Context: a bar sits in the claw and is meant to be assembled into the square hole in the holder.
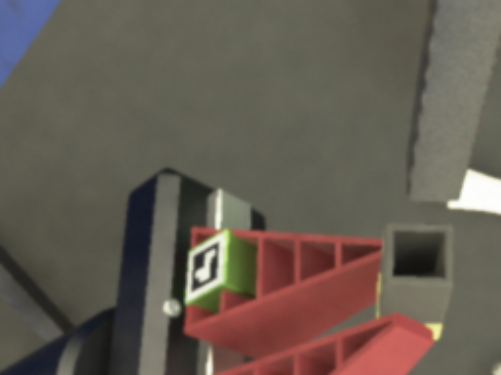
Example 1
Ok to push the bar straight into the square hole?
Yes. It's lined up and straight, so push it straight in.
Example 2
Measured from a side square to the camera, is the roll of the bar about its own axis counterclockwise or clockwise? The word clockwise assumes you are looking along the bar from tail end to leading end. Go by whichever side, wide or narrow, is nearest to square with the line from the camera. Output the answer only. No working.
counterclockwise
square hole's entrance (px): x=418, y=252
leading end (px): x=433, y=178
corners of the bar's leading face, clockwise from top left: x=406, y=154, x=459, y=156, x=460, y=202, x=406, y=200
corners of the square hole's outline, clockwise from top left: x=393, y=229, x=444, y=231, x=444, y=276, x=393, y=274
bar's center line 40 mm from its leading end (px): x=461, y=31
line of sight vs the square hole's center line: 28.0 degrees
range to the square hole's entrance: 20.1 cm
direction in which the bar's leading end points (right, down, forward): [-0.03, 0.42, 0.91]
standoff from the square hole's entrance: 30 mm
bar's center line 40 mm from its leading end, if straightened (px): x=461, y=31
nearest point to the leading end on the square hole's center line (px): x=433, y=178
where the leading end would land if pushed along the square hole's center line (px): x=418, y=252
